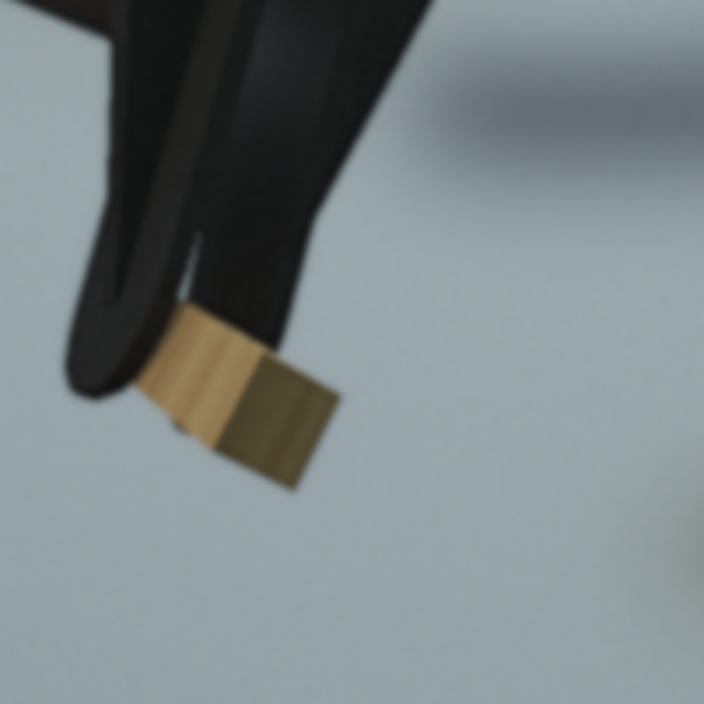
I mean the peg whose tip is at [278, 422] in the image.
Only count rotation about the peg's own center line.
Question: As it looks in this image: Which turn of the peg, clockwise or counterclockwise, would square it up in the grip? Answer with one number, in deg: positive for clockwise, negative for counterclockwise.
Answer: -7
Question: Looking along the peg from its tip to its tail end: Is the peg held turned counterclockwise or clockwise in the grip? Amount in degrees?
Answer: clockwise, 7°
